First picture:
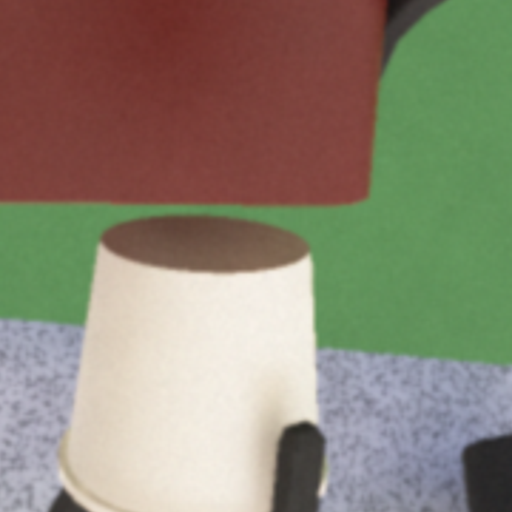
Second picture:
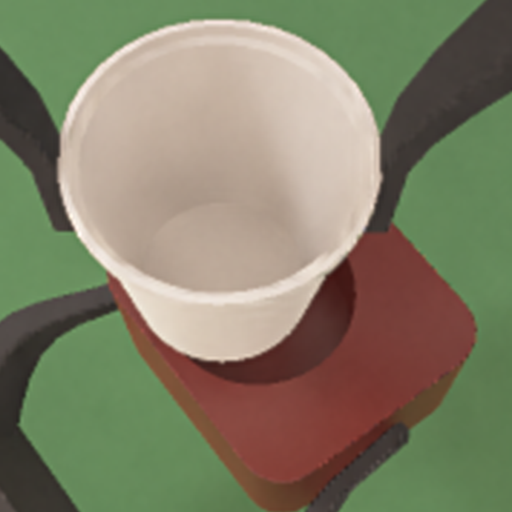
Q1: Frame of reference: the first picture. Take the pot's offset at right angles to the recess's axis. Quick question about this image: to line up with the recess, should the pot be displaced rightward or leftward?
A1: It should be displaced leftward.

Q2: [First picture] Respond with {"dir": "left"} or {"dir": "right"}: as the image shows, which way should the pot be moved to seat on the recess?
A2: {"dir": "left"}

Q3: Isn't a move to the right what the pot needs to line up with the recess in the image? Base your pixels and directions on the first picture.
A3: No

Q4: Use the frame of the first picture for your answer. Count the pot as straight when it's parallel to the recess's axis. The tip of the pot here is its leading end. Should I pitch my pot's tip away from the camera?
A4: Yes.

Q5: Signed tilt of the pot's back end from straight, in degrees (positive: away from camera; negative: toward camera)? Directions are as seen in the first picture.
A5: +2°

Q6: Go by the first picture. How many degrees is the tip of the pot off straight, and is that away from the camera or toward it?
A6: 2°, toward the camera

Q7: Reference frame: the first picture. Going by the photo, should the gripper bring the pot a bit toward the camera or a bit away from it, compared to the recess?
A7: A bit away from the camera, 5.6 mm.

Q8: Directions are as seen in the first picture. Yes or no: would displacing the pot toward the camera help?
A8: No

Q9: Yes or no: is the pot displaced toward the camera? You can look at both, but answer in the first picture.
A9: Yes

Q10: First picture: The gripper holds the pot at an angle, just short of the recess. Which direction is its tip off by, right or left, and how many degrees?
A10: Right, 2 degrees
